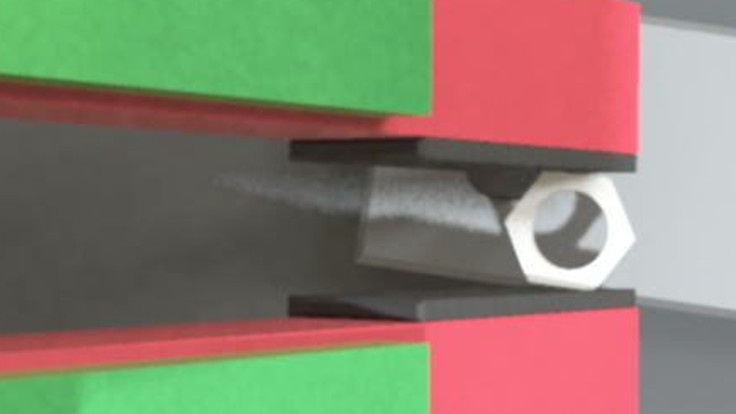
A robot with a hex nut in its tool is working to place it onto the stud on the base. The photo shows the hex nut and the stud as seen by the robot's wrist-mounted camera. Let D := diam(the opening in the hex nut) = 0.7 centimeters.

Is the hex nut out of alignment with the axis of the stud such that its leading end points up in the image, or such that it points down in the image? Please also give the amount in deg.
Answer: 0°
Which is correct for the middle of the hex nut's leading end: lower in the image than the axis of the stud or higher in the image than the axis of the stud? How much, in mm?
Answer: Lower, 5.8 mm
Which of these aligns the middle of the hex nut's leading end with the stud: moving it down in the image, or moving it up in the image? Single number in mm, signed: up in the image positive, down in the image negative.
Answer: 5.8
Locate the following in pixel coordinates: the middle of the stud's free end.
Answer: x=495, y=166
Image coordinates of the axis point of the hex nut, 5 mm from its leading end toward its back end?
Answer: x=569, y=230
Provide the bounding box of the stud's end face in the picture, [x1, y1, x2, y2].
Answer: [464, 134, 527, 198]
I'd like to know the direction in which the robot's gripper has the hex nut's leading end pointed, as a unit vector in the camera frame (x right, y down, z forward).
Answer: [0.01, 0.01, 1.00]
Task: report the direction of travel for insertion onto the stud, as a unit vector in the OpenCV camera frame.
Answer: [0.05, 0.01, 1.00]
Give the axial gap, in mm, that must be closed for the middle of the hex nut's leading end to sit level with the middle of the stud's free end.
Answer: Unclear when looking along the axis: roughly 0 to 12 mm. A side view would help.
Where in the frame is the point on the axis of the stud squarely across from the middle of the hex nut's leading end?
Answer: x=488, y=164
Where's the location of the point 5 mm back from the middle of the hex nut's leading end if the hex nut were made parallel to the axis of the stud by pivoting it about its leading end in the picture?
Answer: x=566, y=230
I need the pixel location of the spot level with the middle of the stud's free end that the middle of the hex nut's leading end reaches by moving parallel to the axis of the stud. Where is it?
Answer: x=576, y=230
